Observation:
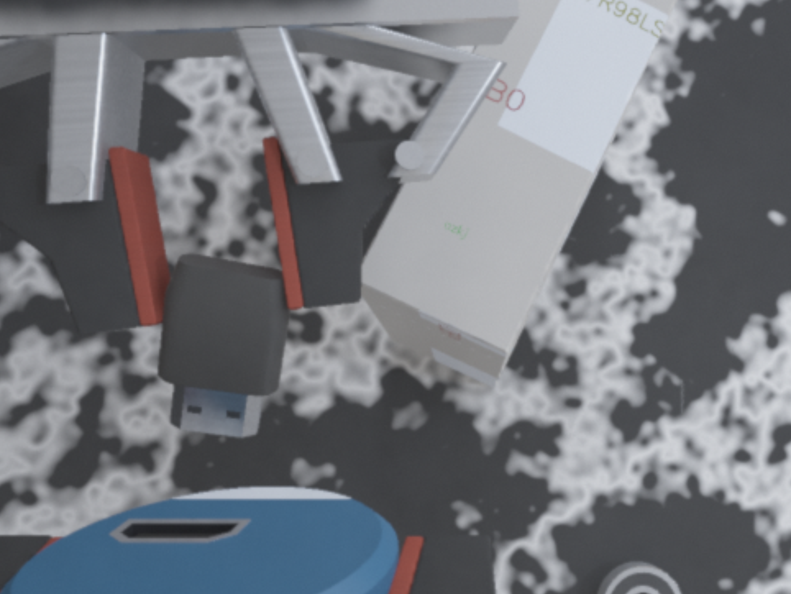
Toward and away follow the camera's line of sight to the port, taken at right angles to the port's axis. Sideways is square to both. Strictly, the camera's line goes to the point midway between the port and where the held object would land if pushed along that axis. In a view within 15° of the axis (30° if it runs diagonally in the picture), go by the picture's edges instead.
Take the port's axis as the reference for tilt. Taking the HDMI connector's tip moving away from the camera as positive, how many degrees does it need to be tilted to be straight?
-12°

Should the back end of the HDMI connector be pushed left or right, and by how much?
Left, 10°

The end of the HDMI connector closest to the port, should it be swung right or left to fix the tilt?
It should be swung right.

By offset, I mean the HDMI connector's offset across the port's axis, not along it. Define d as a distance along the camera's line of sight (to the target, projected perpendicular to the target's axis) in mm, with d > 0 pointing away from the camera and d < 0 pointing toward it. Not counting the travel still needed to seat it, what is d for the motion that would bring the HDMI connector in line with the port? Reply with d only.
-37.4

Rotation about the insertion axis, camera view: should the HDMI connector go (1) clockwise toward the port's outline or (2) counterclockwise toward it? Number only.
1

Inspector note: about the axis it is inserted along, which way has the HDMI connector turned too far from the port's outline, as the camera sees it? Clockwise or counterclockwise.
counterclockwise

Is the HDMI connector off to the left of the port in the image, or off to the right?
It's off to the right.

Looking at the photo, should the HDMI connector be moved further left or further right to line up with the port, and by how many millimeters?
Further left, 6.3 mm
